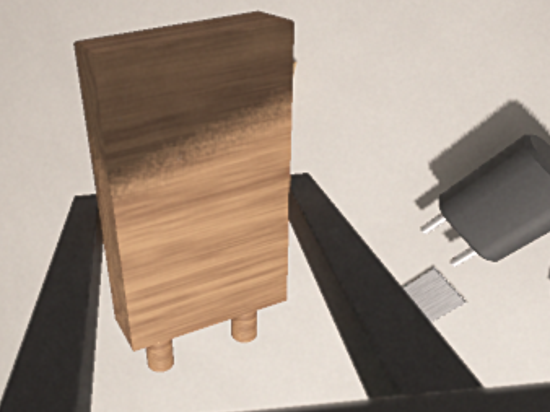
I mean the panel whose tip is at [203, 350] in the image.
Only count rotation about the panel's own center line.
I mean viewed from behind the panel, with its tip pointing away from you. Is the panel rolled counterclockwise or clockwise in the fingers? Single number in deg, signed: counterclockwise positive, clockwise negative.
20

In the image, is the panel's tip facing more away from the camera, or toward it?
Away
